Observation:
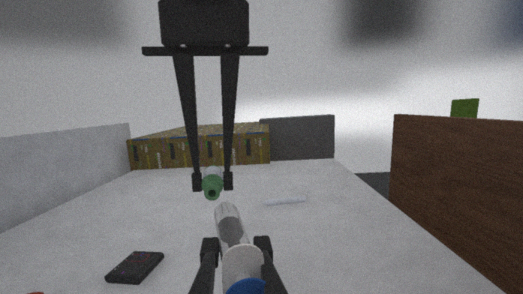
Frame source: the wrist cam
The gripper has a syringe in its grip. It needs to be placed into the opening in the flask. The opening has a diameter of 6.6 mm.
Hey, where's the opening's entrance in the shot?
(212, 193)
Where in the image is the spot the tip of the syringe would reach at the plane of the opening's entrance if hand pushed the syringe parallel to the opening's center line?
(223, 194)
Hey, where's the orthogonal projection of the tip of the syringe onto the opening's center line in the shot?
(211, 202)
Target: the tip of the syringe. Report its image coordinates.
(223, 203)
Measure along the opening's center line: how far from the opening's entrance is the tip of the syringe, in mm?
Hard to tell from this far: roughly 1 to 27 mm. A closer look would settle it.
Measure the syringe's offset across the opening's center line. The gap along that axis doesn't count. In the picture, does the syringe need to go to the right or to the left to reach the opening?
It needs to go to the left.
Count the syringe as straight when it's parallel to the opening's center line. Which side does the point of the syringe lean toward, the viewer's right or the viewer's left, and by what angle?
The viewer's left, 4°
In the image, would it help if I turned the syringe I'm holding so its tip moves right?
Yes
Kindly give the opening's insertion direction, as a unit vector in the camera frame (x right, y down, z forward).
[-0.09, -0.30, 0.95]
